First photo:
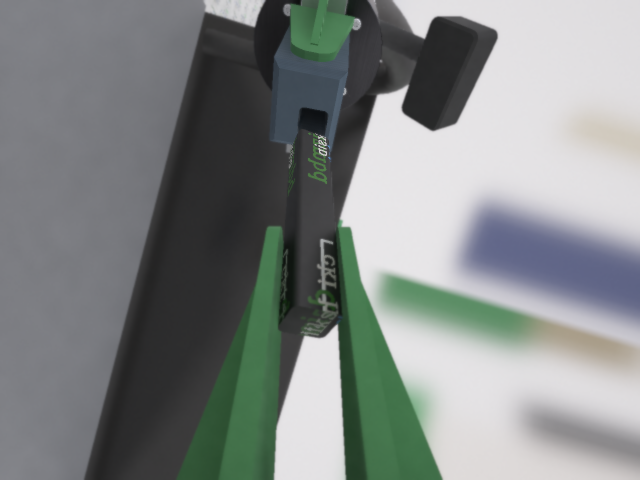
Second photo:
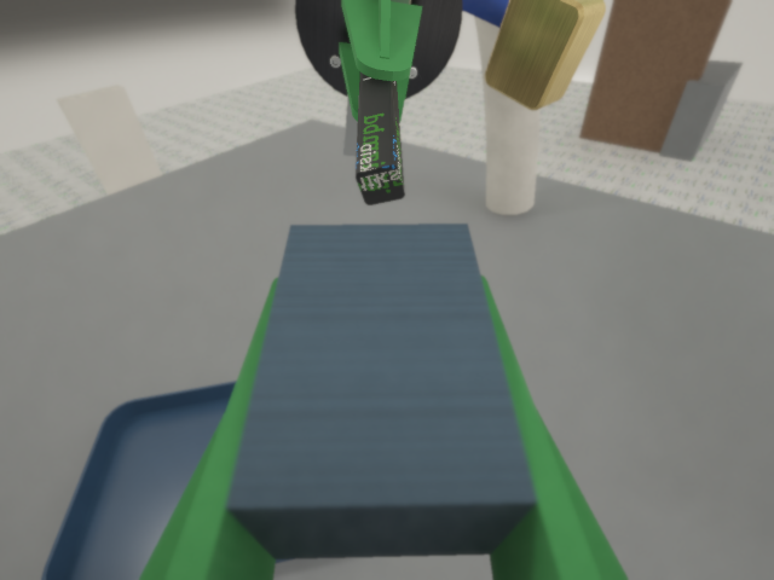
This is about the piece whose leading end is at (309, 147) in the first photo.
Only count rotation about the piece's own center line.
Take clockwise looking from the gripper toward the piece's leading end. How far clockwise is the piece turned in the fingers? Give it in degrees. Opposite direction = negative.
22.5
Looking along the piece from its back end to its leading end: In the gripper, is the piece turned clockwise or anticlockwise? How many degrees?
clockwise, 22.5°
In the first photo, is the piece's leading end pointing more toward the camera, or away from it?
away
